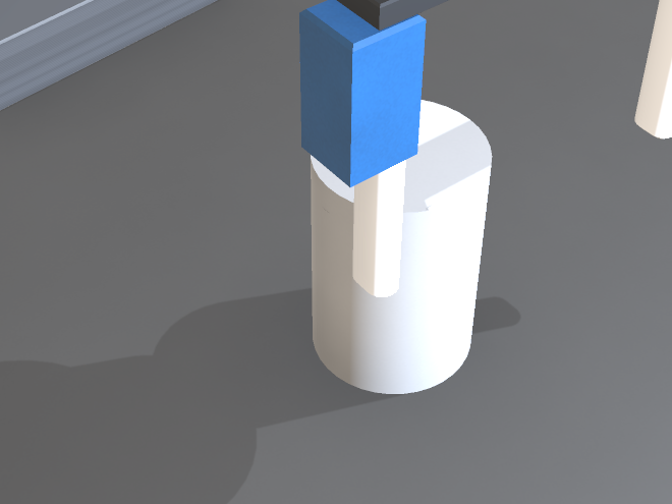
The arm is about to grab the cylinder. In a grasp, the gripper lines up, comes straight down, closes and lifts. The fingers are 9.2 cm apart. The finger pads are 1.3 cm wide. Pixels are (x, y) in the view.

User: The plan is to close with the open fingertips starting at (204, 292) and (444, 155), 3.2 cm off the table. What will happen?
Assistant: It slips out as the fingers close.
